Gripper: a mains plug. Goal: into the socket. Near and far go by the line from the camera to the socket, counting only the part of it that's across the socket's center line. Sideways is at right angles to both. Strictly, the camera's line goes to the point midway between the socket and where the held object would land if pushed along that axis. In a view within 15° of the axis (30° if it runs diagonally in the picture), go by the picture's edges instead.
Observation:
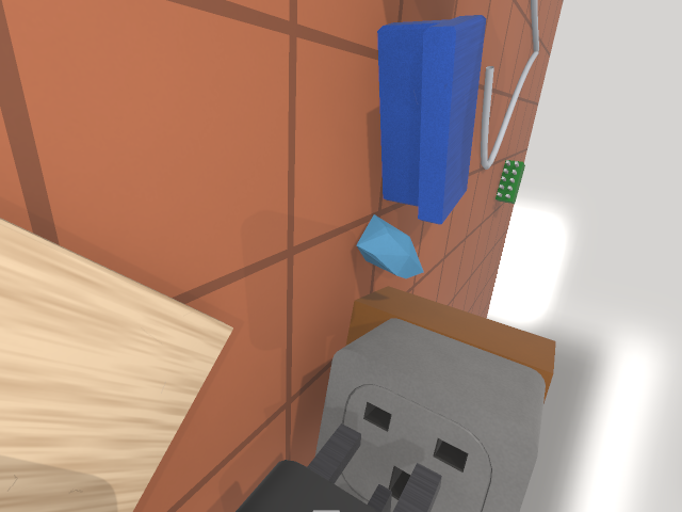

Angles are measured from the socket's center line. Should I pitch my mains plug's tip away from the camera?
Yes.
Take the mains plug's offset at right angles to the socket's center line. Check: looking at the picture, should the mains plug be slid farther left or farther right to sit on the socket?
Farther right
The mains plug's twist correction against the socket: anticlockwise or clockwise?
The twist correction is clockwise.
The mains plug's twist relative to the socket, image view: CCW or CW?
CCW
